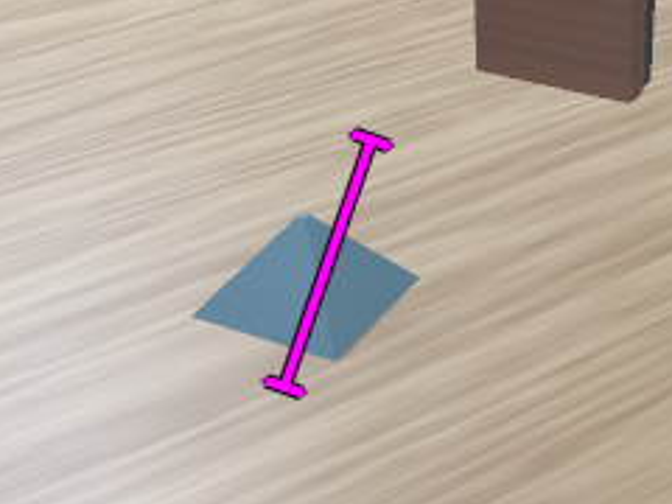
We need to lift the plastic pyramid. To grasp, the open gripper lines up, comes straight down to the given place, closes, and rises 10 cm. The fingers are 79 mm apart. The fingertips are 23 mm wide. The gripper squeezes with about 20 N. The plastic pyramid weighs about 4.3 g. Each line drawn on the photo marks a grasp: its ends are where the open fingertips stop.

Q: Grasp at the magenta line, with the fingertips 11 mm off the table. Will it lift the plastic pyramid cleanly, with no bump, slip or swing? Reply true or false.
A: false
